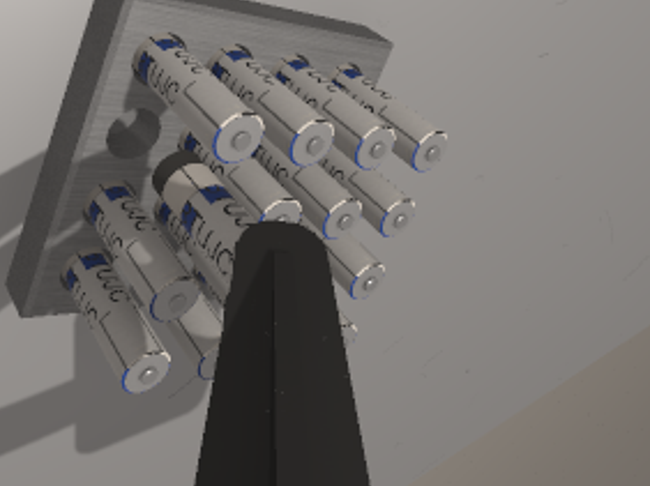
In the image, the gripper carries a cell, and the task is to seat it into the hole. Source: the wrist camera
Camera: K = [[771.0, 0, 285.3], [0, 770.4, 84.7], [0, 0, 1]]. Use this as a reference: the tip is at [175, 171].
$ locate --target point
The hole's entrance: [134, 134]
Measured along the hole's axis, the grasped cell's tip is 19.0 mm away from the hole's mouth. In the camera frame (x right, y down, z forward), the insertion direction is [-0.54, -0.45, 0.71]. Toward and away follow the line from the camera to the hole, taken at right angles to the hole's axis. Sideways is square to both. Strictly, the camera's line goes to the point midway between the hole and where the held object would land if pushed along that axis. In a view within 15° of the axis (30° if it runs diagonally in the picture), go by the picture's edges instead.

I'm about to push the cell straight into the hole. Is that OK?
No. Swing the cell's rear end 3° toward the camera, pivoting on its tip. Shift the cell 2 mm left and 2 mm away from the camera. Then push it straight in.
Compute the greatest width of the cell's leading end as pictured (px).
52 px
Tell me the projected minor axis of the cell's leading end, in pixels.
35 px
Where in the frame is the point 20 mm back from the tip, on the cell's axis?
[227, 234]
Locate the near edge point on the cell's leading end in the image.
[164, 157]
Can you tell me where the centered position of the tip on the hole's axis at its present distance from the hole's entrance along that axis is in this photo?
[173, 182]
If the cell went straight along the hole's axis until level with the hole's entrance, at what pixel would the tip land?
[135, 124]
